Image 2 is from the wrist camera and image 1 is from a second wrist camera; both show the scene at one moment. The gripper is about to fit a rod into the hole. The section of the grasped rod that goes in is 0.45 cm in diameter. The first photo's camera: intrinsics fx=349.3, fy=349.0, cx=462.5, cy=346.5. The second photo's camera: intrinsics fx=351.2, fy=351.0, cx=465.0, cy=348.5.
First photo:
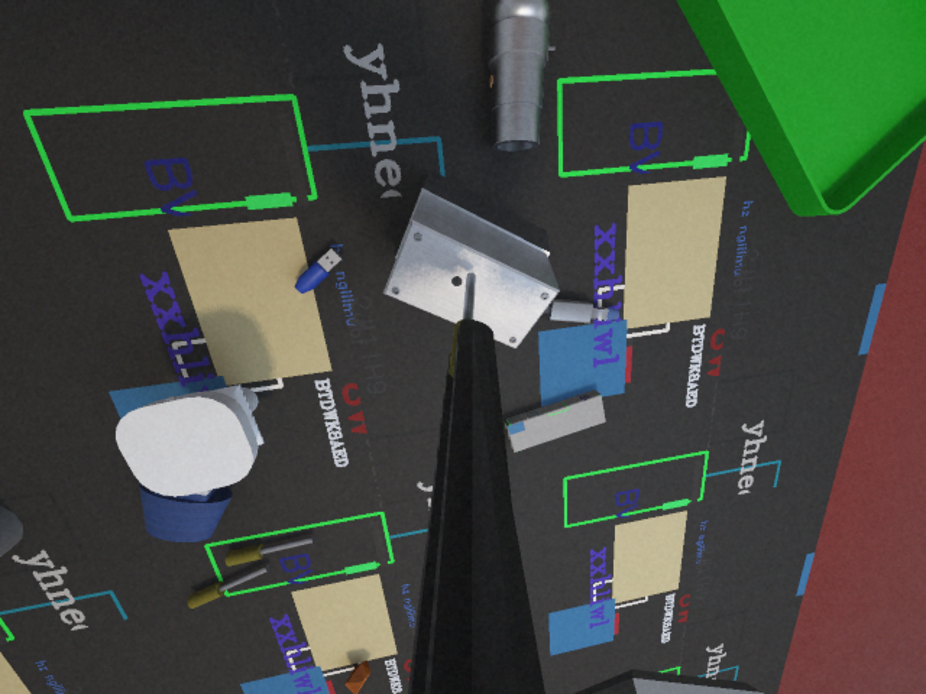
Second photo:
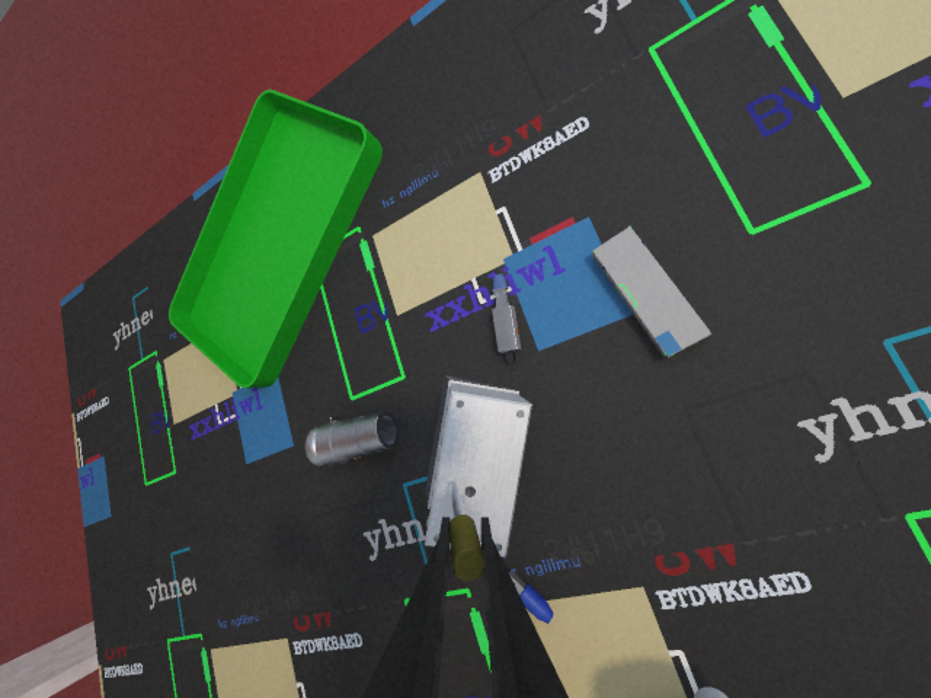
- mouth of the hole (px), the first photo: (456, 281)
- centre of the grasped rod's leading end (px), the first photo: (471, 276)
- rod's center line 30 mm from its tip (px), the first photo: (468, 316)
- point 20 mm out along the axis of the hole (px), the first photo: (454, 302)
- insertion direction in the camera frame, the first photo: [0.04, -0.62, 0.78]
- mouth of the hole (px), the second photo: (470, 491)
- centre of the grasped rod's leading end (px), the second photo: (454, 487)
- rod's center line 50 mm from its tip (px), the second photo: (465, 545)
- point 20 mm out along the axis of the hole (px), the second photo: (472, 509)
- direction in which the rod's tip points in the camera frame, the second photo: [-0.11, 0.00, 0.99]
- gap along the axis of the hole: 7 mm
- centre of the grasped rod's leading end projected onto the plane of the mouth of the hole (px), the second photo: (454, 481)
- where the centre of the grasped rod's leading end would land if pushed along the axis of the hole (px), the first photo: (471, 269)

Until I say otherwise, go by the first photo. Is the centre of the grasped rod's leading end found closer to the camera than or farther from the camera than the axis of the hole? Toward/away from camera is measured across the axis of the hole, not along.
closer

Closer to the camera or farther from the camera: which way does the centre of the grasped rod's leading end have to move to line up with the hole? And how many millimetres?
farther, 7 mm

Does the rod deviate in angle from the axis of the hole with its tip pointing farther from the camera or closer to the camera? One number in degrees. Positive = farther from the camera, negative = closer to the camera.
-4
